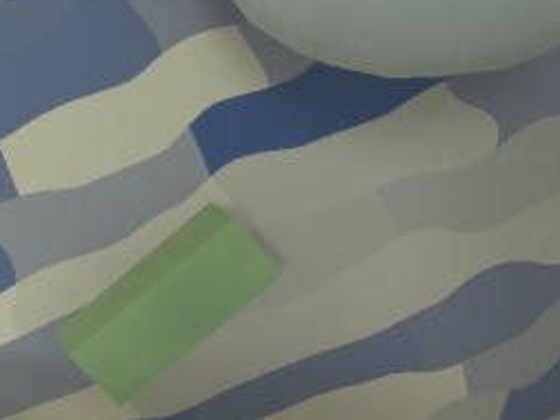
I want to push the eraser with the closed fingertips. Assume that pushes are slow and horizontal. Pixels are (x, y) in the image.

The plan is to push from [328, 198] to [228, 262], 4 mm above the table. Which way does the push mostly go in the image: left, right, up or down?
left

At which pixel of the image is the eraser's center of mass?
[165, 304]

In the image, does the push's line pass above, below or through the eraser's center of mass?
Through it

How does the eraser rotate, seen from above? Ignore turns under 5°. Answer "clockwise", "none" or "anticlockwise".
none
